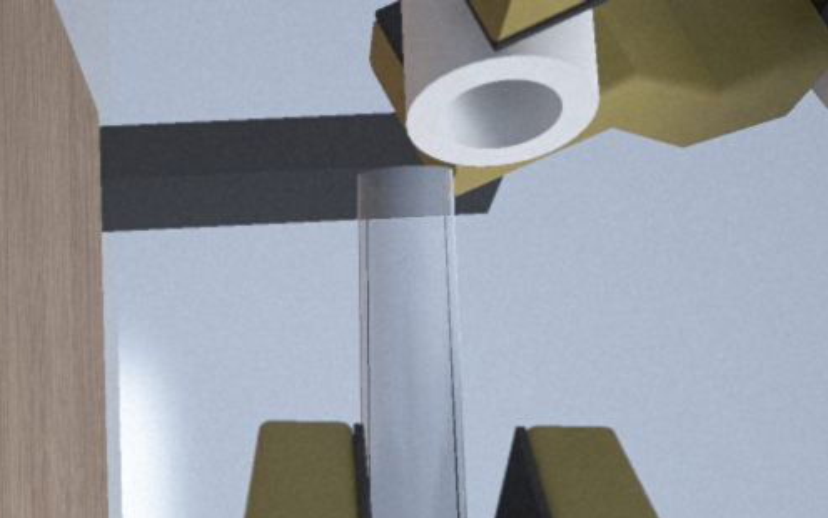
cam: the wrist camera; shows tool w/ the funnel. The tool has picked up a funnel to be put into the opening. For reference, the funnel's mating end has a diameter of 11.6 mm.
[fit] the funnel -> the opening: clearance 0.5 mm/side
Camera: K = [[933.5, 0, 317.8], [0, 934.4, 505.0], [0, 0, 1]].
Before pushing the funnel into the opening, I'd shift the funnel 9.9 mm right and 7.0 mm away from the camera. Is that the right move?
Not yet. Swing the funnel's tail end 2° right and 21° toward the camera, pivoting on its leading end. Then make that move, and slide it straight in.
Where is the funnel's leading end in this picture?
(404, 173)
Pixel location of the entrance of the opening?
(500, 116)
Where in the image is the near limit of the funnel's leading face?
(401, 166)
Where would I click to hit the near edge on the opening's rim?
(502, 80)
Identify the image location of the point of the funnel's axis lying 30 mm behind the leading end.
(412, 475)
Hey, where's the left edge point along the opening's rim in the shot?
(440, 123)
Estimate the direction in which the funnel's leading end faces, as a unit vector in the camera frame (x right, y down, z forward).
[-0.05, -0.98, -0.20]
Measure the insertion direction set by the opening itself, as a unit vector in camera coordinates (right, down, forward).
[-0.02, -0.99, 0.17]
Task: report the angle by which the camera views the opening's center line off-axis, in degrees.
59°
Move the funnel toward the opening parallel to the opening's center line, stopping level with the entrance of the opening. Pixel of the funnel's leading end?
(401, 87)
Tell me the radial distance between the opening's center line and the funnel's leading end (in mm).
12.2 mm
